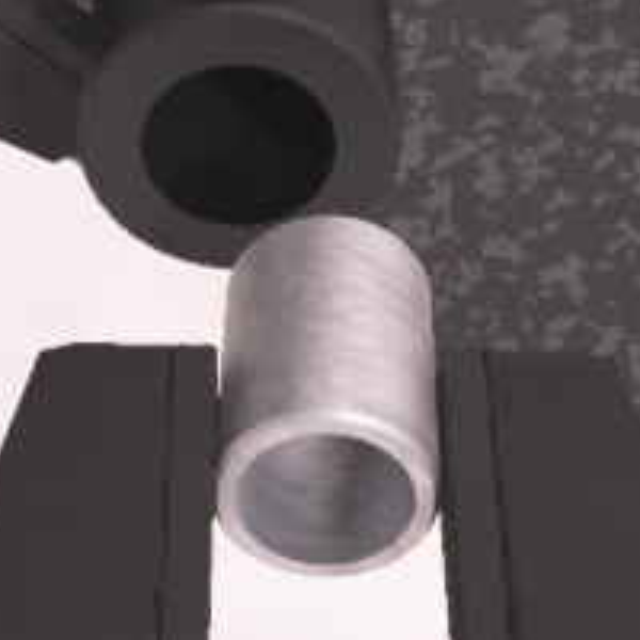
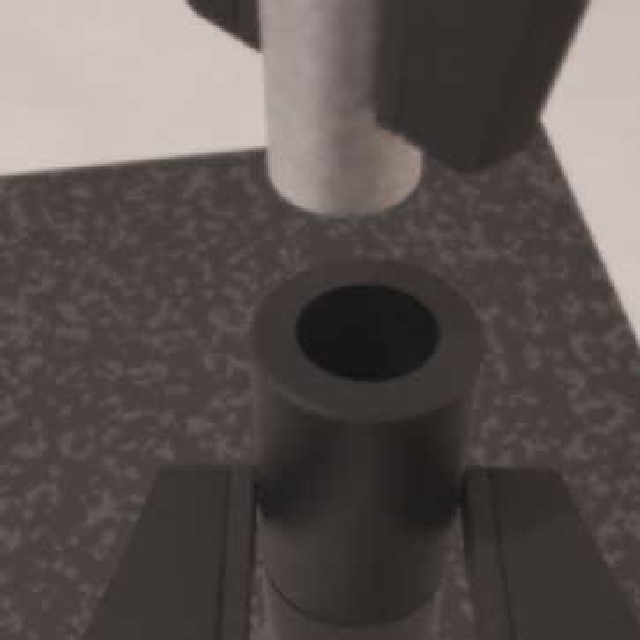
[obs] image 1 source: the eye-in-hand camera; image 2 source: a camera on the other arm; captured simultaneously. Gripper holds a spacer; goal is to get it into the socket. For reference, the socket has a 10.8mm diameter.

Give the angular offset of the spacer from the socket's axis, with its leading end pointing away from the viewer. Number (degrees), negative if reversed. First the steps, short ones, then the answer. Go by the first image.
Leading end at [328, 300]
10 mm back along its center line: [326, 427]
If it were straight, that would be at [332, 434]
The difference has a component of 7.1 px toward the viewer
At about 15.09 px/mm, that's 7.1 / 15.09 = 0.5 mm
Its rear end leans asin(0.5 / 10) = 3° that way, so its leading end points away from the viewer
So: +3
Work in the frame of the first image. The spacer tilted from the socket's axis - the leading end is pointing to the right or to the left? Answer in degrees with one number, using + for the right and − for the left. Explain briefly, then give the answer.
Leading end at [328, 300]
10 mm back along its center line: [326, 427]
If it were straight, that would be at [332, 434]
The difference has a component of 5.9 px to the left
At about 20.94 px/mm, that's 5.9 / 20.94 = 0.3 mm
Its rear end leans asin(0.3 / 10) = 2° that way, so its leading end points to the right
So: +2
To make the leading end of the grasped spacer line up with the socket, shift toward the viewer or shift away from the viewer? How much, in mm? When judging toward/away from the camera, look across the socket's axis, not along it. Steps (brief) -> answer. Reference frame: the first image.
The first image: leading end at [328, 300], socket at [238, 148]
The second image: leading end at [344, 166], socket at [367, 330]
Let g be the gap along the axis, d the offset away from the first image's camera, and s the offset to the right in the first image
s ≈ 4.8 mm
In the first image it looks 7.6 mm out along the axis: 0.58 g + 0.81 d - 0.03 s = 7.6
In the second image it looks -2.2 mm across the axis (right is positive): 0.67 d - 0.74 s = -2.2
Solving: g = 10.5 mm, d = 2.0 mm
So: Toward, 2.0 mm
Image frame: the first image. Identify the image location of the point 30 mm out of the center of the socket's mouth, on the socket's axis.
[228, 549]
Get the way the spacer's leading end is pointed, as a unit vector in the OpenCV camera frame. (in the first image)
[0.04, -0.65, 0.76]
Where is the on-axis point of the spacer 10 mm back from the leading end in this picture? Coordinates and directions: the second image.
[346, 27]
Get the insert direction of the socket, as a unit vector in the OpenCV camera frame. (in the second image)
[-0.01, 0.60, 0.80]
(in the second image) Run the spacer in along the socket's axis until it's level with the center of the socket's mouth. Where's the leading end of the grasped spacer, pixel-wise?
[340, 288]
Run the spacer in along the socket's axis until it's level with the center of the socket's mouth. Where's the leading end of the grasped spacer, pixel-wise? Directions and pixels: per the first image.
[324, 175]
